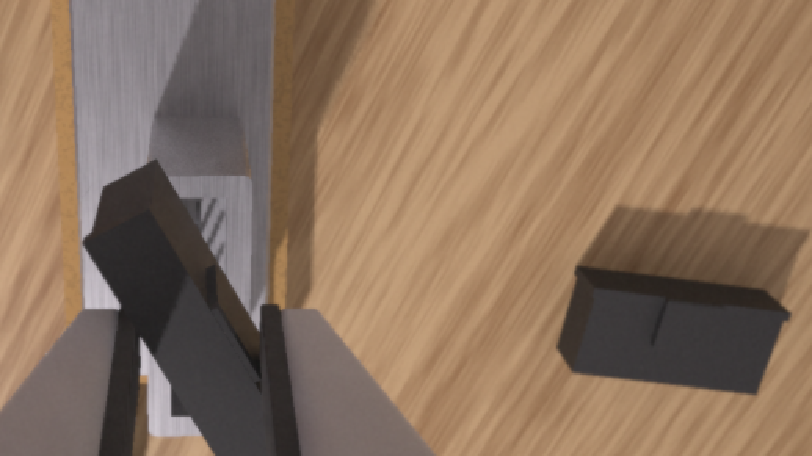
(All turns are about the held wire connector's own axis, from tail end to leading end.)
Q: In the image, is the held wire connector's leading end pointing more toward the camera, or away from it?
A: Away
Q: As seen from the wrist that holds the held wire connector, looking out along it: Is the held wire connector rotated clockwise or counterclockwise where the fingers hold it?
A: Counterclockwise
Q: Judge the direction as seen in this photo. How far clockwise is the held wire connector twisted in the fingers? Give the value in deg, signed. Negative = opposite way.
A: -29
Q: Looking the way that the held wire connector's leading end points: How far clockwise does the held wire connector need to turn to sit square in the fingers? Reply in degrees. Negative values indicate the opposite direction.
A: 29
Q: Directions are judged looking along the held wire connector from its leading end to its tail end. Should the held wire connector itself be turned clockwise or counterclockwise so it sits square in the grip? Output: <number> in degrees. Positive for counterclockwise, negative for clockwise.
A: 29
